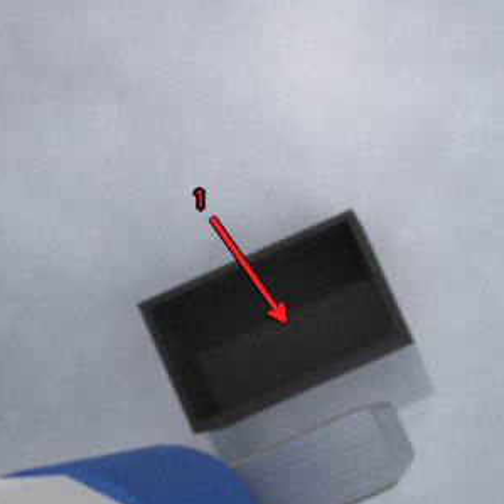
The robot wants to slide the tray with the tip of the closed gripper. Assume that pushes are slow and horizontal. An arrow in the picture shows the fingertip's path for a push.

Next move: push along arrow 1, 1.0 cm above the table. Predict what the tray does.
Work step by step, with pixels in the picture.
The push goes from (212, 219) to (283, 319).
In the picture, it goes mostly down.
The center of mass is at (285, 325).
The push's line passes through the center of mass.
Pushing down, through the center of mass, slides it with almost no turn.
Answer: It slides along with almost no turn.
